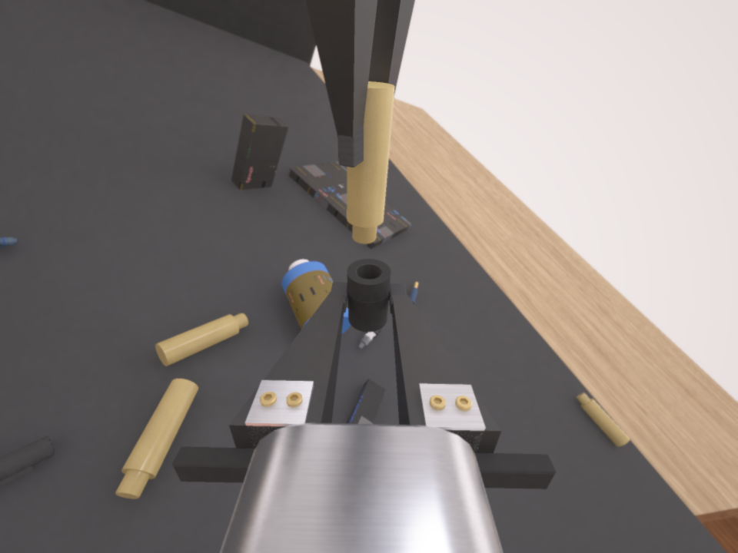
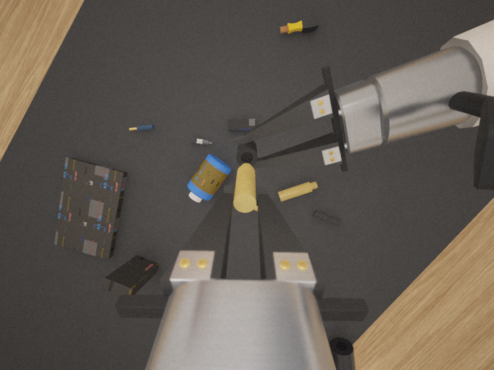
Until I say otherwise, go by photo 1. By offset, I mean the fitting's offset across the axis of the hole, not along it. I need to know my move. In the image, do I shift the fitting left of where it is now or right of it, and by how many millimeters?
Right of it, 3 mm
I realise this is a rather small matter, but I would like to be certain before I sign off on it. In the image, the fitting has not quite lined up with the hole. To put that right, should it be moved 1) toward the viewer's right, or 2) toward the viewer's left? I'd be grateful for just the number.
1
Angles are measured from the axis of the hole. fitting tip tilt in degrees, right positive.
-2
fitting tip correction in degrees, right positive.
2
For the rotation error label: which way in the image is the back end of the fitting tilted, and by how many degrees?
Right, 2°
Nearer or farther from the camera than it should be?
farther
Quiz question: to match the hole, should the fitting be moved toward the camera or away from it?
Toward it
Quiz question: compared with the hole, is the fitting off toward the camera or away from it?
Away from it
